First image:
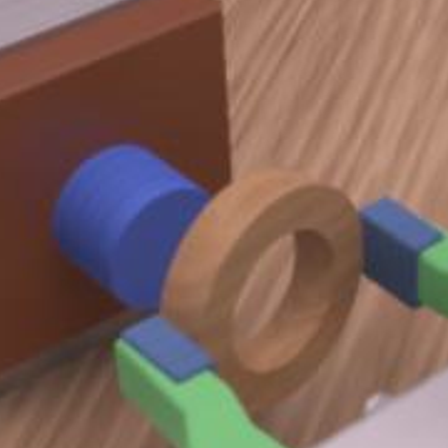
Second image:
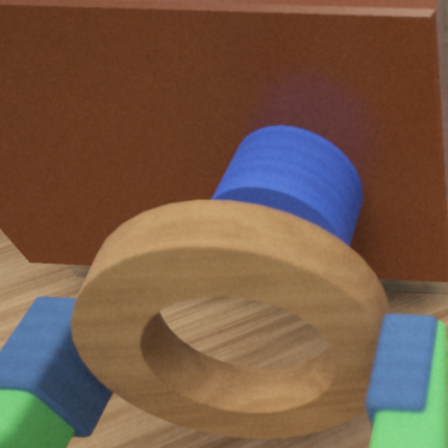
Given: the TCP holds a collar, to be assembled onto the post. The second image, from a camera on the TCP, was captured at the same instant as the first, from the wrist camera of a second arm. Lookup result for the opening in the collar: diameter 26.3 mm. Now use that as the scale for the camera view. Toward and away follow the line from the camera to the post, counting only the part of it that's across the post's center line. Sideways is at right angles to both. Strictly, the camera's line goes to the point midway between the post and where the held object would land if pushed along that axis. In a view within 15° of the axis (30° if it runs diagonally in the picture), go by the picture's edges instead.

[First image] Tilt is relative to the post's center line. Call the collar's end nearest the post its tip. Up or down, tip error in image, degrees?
Down 9°
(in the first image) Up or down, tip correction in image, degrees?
Up 9°
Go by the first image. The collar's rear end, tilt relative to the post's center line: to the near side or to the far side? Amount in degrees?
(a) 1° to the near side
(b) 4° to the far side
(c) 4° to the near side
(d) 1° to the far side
b
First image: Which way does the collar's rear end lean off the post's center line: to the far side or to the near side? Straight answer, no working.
far side
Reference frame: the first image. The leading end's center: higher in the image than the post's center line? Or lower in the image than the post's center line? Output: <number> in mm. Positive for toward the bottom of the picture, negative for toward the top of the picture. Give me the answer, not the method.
-4
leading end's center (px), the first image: [244, 281]
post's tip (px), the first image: [167, 249]
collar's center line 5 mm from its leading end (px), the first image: [266, 291]
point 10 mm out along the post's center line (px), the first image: [202, 275]
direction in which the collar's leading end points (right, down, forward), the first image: [-0.81, -0.38, 0.44]
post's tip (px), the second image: [276, 244]
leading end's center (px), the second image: [252, 315]
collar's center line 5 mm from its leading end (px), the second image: [247, 339]
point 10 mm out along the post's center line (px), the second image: [260, 285]
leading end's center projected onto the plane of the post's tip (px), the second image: [284, 232]
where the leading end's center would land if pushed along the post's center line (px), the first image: [177, 230]
